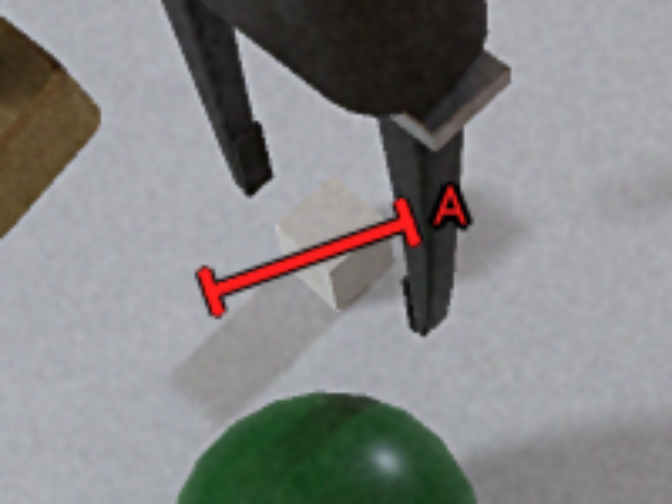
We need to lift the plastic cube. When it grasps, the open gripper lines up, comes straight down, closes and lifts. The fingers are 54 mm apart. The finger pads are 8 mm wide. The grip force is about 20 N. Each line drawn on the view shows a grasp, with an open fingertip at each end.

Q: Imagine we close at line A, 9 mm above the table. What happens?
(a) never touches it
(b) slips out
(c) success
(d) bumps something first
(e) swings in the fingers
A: c
